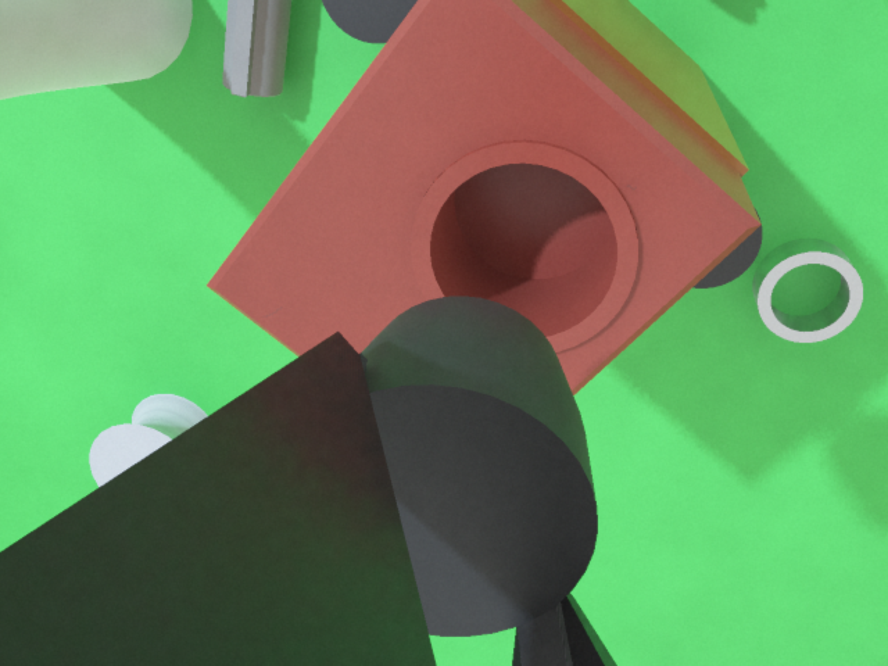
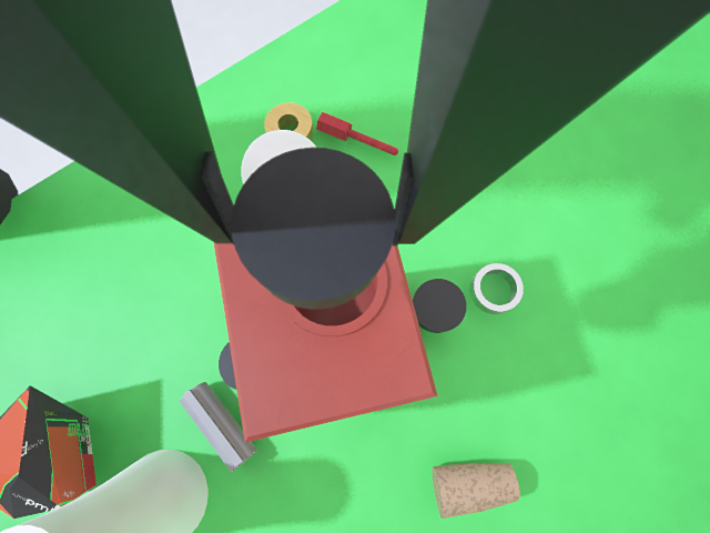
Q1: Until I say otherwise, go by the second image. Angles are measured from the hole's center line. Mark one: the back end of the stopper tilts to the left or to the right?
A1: right
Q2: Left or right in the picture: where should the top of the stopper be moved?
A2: Left
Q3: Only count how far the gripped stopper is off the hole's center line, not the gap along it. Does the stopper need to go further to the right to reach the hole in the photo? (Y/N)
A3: Y
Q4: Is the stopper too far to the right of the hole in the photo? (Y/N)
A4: N
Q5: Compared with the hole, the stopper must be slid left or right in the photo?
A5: Right
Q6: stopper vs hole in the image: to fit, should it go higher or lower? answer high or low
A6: high
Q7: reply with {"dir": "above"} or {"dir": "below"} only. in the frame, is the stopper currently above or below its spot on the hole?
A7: {"dir": "below"}
